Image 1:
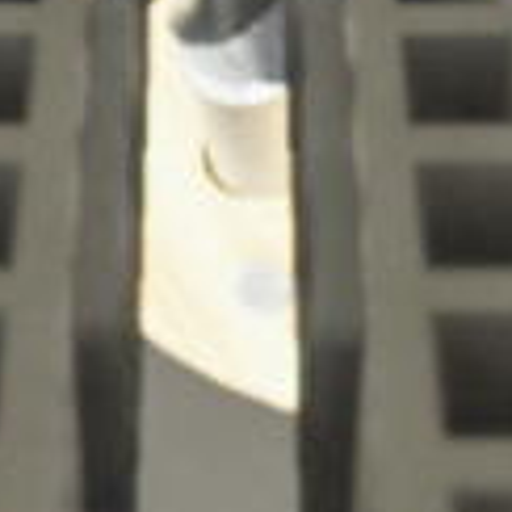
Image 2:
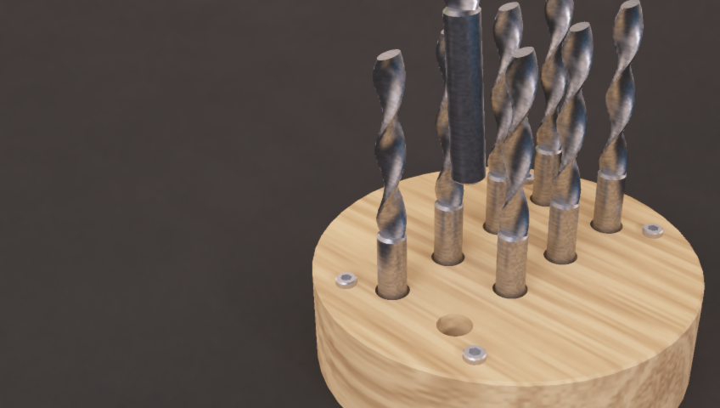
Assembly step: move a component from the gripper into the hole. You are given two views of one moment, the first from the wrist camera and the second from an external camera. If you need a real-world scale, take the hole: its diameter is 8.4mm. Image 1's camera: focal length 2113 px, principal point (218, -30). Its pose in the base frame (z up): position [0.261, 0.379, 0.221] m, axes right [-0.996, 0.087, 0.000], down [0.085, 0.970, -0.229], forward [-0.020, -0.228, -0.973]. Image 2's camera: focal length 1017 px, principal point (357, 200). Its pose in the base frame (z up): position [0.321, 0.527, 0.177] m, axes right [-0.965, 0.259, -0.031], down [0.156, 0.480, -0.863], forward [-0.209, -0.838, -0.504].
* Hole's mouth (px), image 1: (246, 152)
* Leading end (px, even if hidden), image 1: (262, 151)
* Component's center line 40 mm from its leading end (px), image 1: (236, 18)
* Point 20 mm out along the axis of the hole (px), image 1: (249, 116)
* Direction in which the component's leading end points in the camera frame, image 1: [0.05, 0.25, 0.97]
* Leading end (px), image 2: (468, 178)
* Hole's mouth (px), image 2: (454, 325)
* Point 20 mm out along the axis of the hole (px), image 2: (456, 251)
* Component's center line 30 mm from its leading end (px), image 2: (462, 37)
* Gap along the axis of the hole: 41.3 mm
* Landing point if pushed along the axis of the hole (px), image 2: (464, 340)
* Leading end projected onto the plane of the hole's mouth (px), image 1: (253, 219)
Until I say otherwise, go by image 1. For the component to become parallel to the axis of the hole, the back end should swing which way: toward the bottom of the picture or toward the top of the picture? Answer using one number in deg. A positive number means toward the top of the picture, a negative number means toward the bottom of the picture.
-1.4
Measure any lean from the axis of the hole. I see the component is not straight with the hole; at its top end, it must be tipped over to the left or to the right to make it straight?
It must be tipped to the right.
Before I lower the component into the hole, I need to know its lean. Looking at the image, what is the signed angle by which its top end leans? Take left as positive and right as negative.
3.1°
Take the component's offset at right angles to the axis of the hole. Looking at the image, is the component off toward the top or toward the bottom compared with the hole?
It's off toward the bottom of the image.
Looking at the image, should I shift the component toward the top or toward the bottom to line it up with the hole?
Shift it toward the top of the image.
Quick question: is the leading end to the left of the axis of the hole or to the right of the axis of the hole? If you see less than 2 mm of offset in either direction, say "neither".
neither
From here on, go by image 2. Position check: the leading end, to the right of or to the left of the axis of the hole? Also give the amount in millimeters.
Right, 2.2 mm
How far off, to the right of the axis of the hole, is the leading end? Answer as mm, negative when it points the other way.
2.2
